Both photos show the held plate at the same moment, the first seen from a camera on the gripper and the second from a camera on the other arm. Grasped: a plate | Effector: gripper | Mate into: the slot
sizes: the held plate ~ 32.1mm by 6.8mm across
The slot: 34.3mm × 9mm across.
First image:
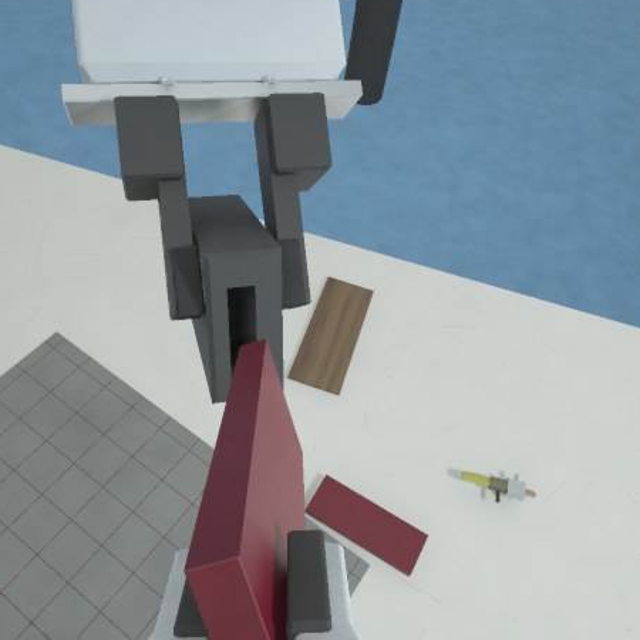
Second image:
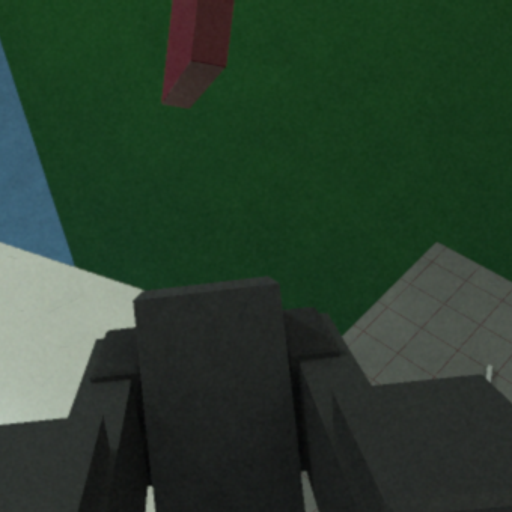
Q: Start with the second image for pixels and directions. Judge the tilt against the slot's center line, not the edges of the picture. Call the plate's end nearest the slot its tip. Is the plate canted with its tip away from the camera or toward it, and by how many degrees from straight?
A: Tip away from the camera, 8°
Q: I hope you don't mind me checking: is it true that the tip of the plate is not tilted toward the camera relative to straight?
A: Yes
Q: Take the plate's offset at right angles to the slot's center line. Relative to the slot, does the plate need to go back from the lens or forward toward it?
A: Back from the lens, 2 mm.
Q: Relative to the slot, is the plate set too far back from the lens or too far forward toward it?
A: Too far forward toward the lens, 2 mm.
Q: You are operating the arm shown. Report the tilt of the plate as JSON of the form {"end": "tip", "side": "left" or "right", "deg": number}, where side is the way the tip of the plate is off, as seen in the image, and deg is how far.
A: {"end": "tip", "side": "left", "deg": 13}
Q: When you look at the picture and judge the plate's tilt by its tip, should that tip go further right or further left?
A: The tip should go further right.
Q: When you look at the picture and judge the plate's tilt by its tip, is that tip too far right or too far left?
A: The tip is too far left.
